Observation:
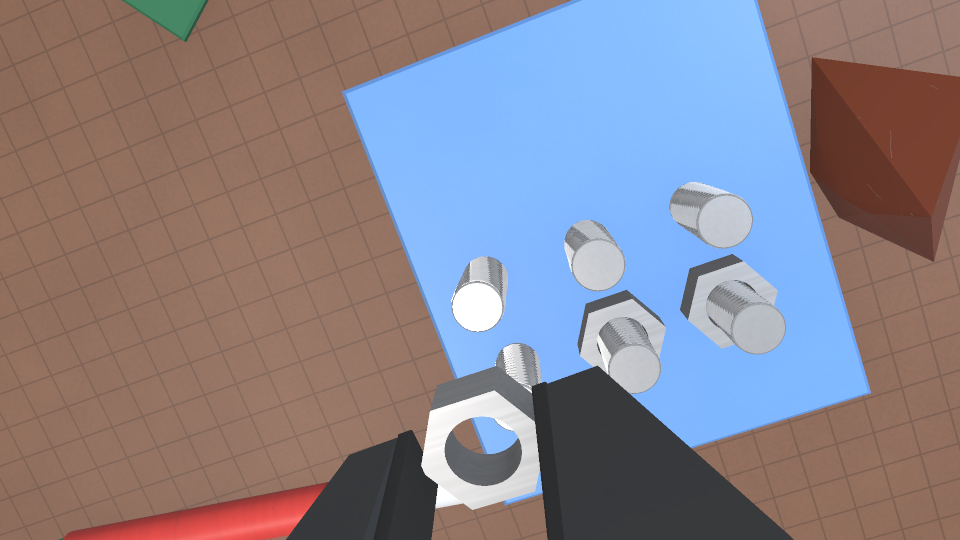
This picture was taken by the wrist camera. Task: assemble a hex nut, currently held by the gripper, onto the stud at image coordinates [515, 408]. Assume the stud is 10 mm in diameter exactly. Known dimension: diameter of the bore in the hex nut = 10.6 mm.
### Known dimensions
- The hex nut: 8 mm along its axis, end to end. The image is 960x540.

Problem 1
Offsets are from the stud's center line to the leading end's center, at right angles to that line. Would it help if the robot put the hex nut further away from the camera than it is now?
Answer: Yes

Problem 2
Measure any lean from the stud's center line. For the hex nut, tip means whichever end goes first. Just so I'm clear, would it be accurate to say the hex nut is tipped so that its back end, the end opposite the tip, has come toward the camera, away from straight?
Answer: No

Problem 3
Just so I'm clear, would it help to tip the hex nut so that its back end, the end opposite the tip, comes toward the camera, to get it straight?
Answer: Yes

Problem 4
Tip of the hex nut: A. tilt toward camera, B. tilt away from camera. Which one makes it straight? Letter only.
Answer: B

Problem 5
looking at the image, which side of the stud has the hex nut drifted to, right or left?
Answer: left

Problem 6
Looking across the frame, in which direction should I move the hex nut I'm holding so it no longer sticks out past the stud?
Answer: To the right.
